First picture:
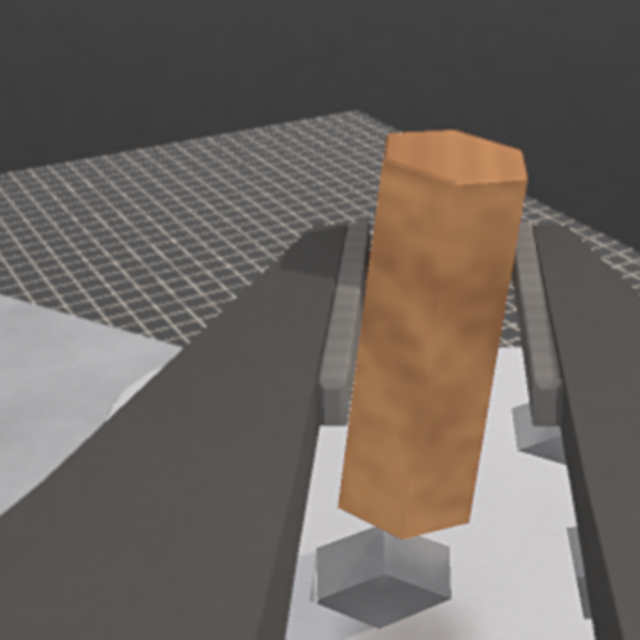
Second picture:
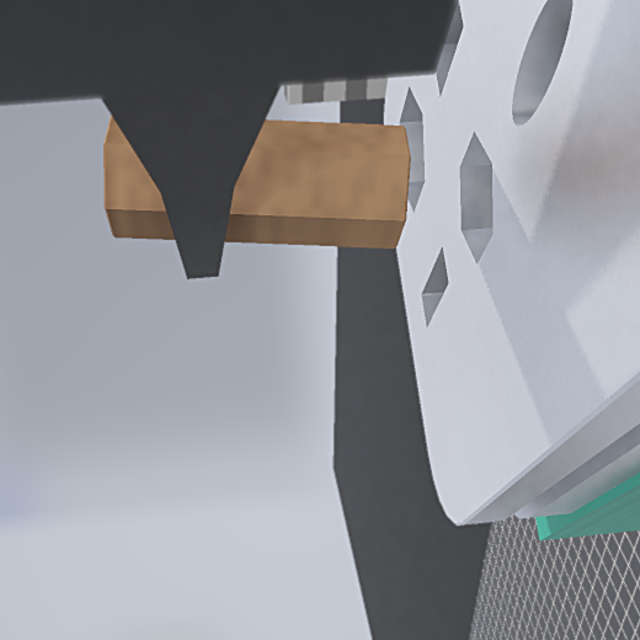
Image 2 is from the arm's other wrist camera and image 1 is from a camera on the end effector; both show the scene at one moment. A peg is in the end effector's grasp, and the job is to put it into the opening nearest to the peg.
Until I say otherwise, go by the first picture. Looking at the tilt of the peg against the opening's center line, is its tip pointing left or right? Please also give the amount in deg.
8 degrees left

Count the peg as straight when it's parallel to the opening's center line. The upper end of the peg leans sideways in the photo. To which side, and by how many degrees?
Right, 8°

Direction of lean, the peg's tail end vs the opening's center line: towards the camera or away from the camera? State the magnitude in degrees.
0 degrees
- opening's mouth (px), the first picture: (381, 572)
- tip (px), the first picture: (404, 494)
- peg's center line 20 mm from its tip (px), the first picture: (430, 319)
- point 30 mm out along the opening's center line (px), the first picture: (377, 312)
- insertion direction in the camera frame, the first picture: [0.00, 0.96, 0.29]
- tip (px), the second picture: (401, 188)
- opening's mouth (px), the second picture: (475, 199)
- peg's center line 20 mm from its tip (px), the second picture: (246, 181)
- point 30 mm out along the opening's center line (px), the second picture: (243, 218)
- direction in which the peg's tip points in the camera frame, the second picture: [1.00, 0.03, 0.04]
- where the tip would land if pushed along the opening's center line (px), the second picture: (472, 182)
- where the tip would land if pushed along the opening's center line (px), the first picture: (405, 571)
